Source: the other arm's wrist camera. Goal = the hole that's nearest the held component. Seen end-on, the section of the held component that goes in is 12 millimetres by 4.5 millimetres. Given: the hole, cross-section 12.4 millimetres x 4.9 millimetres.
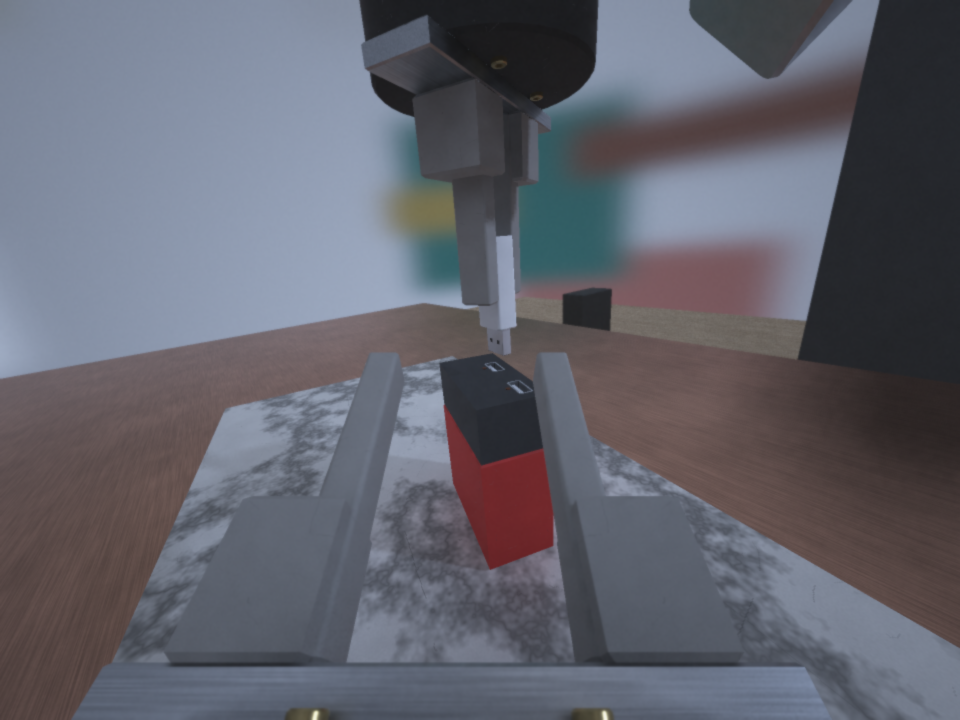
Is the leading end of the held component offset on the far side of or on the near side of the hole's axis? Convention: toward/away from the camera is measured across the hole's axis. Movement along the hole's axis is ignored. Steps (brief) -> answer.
Tip at (499, 352), hole at (494, 366)
Gap along the axis ≈ 10.3 mm
Pushed straight in, it lands at (500, 373)
Its miss has a component of 6.7 px to the near side
Scale that way ≈ 0.72 px/mm
Offset = 6.7 / 0.72 = 9.3 mm
=> Near side
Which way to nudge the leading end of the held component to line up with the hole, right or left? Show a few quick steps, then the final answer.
Tip at (499, 352), hole at (494, 366)
Gap along the axis ≈ 10.3 mm
Pushed straight in, it lands at (500, 373)
Its miss has a component of 6.1 px right
Scale that way ≈ 2.08 px/mm
Offset = 6.1 / 2.08 = 2.9 mm
=> Left
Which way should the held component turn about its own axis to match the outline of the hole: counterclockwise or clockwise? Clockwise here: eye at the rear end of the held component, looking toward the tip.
Clockwise
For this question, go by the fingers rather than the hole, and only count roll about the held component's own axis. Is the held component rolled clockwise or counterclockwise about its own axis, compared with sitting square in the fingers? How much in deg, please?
Clockwise, 29 degrees
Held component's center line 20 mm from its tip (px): (496, 308)
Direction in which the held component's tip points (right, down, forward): [0.08, 0.95, 0.31]
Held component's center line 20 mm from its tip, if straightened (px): (496, 308)
